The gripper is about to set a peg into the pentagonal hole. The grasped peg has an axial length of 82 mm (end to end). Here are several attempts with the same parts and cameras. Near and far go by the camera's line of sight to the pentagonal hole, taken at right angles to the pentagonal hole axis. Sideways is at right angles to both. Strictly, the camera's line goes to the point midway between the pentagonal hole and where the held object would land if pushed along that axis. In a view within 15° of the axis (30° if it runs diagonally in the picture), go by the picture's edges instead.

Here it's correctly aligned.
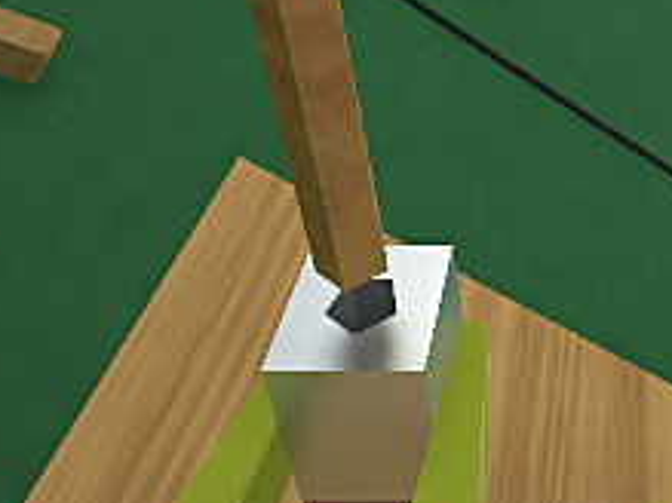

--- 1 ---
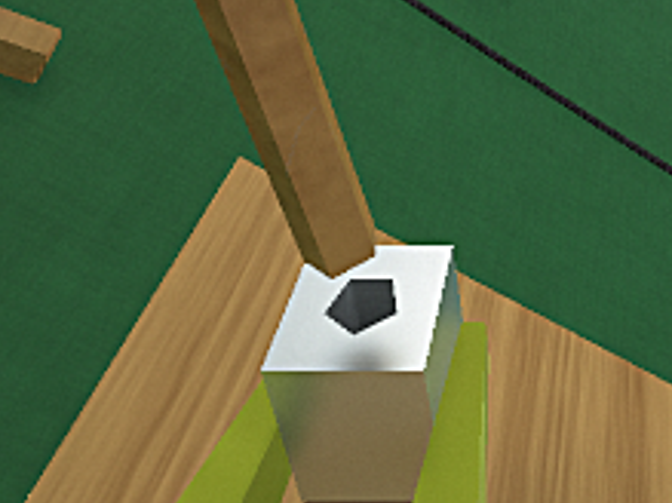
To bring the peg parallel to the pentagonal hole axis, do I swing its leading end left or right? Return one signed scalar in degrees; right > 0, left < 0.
-6.3

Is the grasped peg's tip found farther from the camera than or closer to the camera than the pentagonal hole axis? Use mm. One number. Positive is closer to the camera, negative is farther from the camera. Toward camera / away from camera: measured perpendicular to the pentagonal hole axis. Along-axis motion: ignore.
+1

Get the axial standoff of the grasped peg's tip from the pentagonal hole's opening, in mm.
11 mm

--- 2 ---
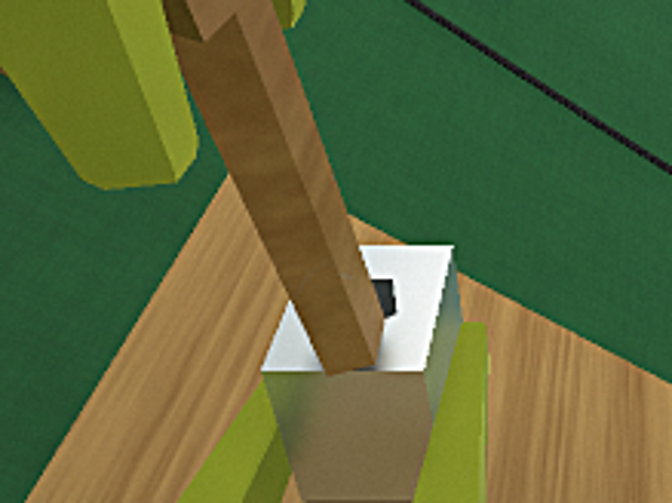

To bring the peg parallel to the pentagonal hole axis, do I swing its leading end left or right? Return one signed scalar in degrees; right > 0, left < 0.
-4.7

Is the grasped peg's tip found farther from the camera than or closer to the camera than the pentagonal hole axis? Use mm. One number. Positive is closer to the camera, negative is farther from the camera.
+6

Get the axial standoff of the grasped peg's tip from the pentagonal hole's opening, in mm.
1 mm

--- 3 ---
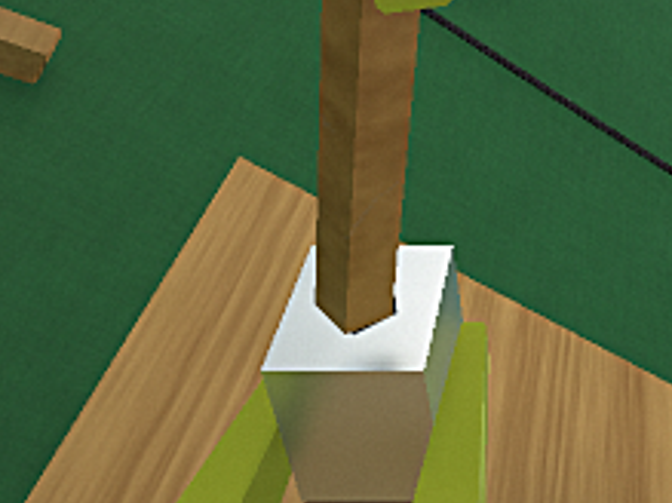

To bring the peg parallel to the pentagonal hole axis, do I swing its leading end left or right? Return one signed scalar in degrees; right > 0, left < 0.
+9.4

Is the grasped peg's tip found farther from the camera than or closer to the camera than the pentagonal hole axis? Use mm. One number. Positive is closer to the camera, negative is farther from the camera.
+6

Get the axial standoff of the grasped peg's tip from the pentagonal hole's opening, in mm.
8 mm

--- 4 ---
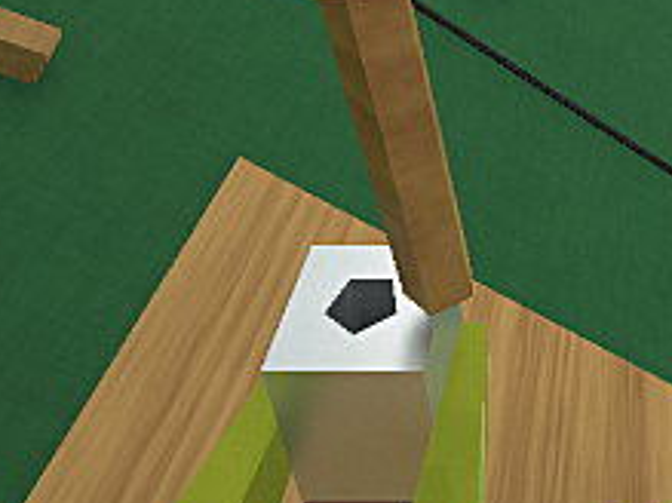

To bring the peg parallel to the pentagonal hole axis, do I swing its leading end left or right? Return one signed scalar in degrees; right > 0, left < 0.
-3.8

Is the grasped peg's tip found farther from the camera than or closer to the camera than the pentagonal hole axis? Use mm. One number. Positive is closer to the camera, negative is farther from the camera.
+4

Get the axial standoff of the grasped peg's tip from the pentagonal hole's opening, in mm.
4 mm

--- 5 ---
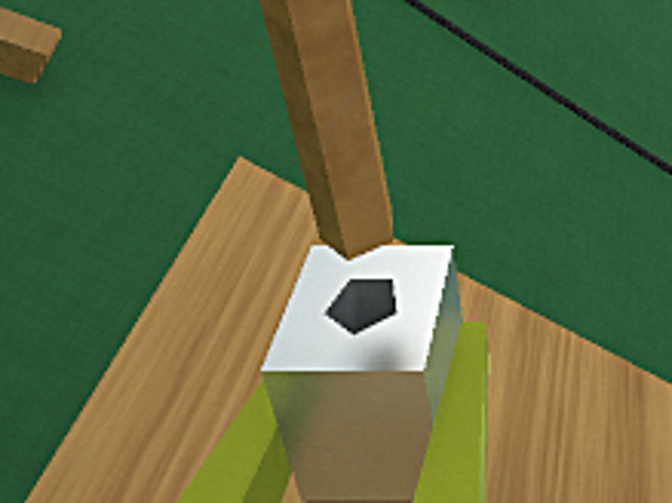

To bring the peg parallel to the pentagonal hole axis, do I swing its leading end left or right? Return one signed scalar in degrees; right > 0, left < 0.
-0.6

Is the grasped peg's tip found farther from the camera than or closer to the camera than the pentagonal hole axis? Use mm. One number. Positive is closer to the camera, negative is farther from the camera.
+1

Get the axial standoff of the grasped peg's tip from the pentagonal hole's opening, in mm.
12 mm

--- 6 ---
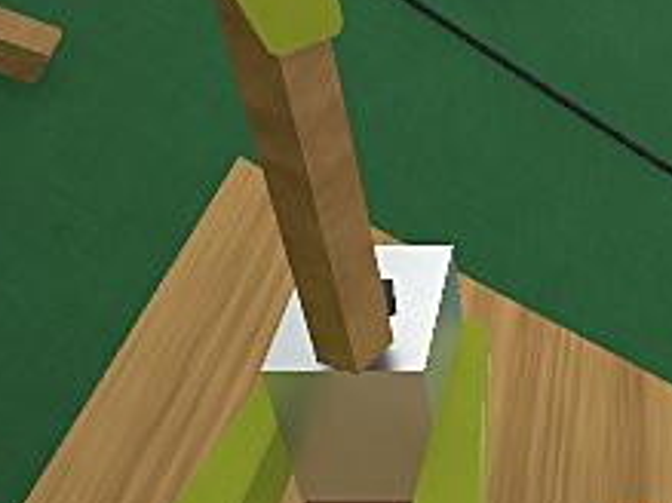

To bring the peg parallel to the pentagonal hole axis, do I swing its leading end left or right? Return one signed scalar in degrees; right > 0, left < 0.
-0.6

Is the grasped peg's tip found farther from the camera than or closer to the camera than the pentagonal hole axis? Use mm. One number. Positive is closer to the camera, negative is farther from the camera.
+7

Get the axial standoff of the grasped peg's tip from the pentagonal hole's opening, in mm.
1 mm

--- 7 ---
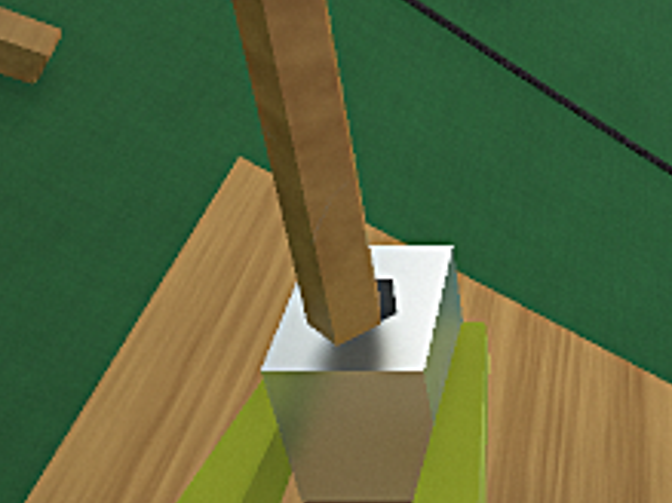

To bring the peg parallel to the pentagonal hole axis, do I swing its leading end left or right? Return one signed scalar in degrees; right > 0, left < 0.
+1.0

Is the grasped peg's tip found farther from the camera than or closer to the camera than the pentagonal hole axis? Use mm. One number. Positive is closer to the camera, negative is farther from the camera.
+4

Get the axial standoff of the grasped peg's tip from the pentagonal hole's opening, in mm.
3 mm
